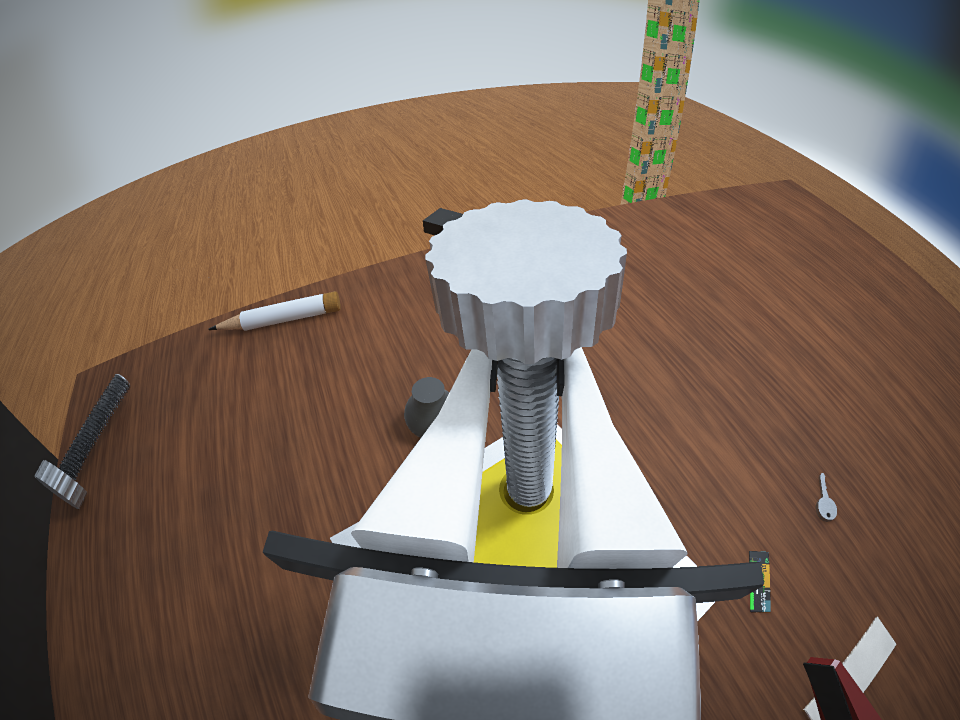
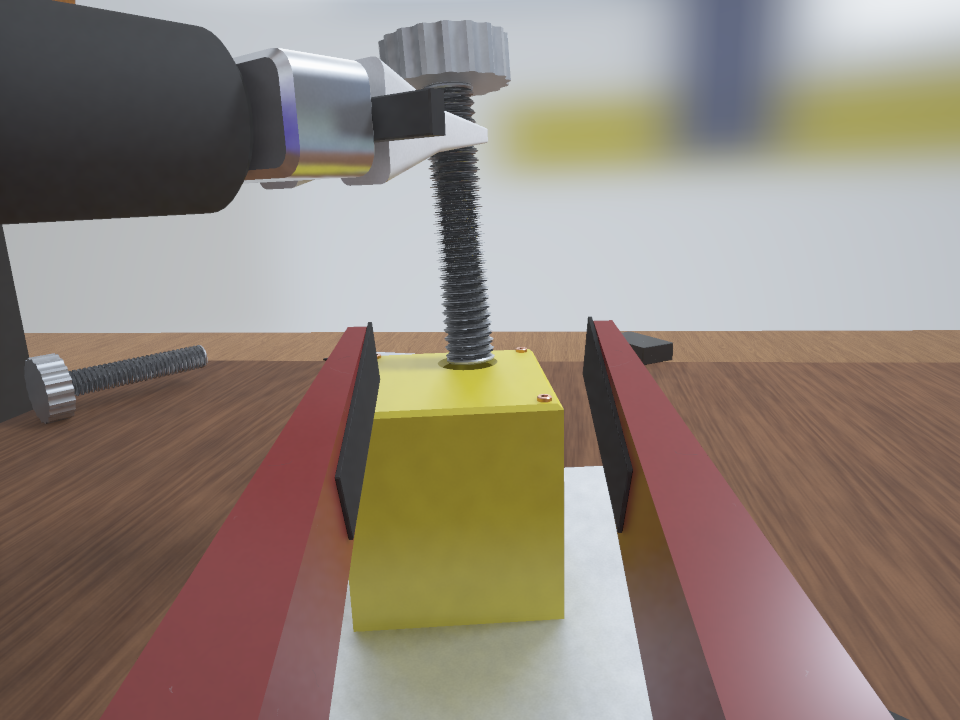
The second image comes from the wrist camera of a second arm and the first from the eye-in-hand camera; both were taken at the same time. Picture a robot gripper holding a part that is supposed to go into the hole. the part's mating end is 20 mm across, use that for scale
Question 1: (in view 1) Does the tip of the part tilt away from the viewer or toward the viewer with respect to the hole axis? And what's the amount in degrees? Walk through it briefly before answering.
If it were straight, the part would be seen about 27° from end-on
It's seen about 28° from end-on
Its top leans 28 - 27 = 1° away from the viewer, so its tip points toward the viewer
So: 1° toward
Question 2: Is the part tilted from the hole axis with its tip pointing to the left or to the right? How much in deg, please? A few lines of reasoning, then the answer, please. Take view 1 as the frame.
Tip at x=529, y=487
50 mm back along its center line: x=529, y=421
If it were straight, that would be at x=540, y=423
The difference has a component of 11.1 px to the left
At about 2.87 px/mm, that's 11.1 / 2.87 = 3.9 mm
Its top leans asin(3.9 / 50) = 4° that way, so its tip points to the right
So: 4° right
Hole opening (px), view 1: x=526, y=489
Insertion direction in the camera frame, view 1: [0.02, 0.68, 0.74]
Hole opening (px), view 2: x=467, y=362
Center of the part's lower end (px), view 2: x=470, y=360
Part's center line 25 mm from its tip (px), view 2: x=465, y=298
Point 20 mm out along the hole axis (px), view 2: x=465, y=313
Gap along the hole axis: 0.9 mm
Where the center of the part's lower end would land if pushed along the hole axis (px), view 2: x=470, y=362
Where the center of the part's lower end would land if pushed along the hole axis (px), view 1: x=529, y=488
